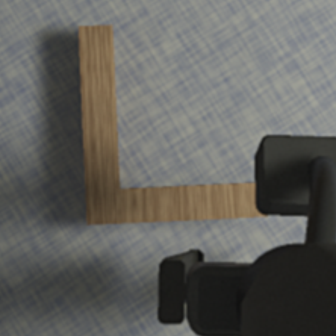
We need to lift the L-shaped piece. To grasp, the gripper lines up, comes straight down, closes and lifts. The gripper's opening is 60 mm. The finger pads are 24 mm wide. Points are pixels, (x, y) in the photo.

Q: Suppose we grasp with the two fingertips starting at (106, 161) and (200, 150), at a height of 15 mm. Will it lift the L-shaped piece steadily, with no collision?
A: No.
